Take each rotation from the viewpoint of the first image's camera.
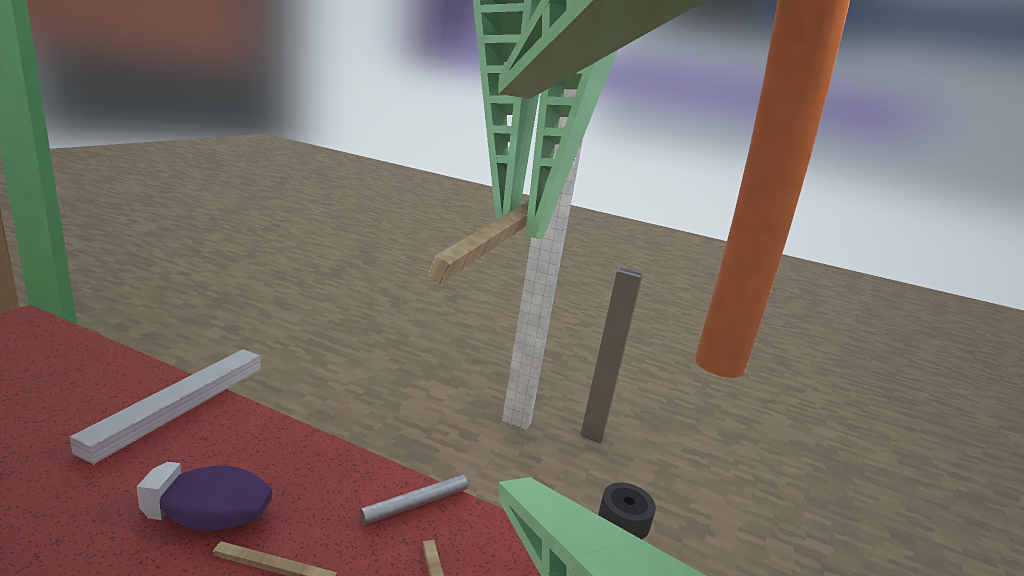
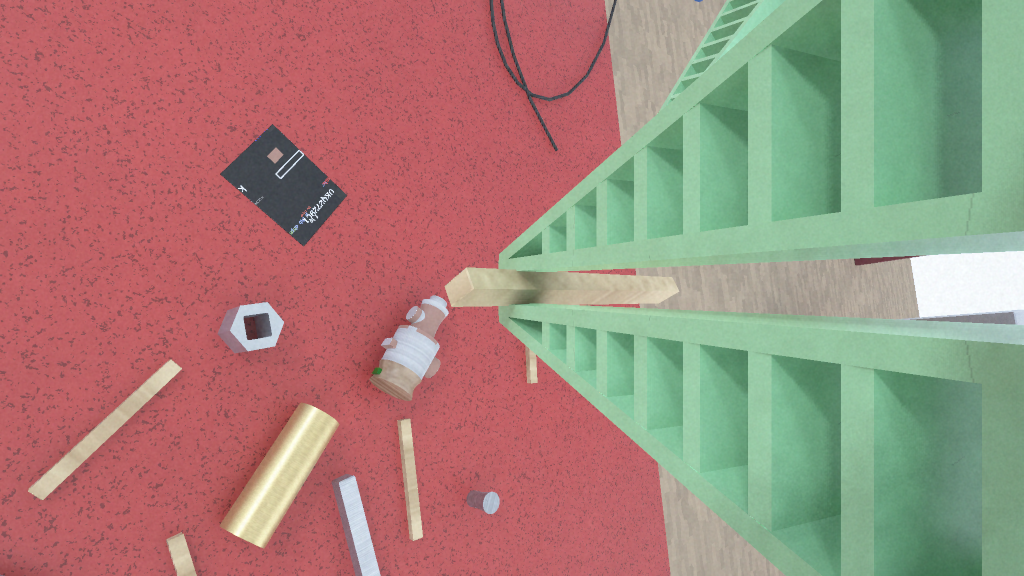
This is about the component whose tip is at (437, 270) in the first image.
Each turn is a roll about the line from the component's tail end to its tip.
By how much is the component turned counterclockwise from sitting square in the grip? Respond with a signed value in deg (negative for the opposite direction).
-28
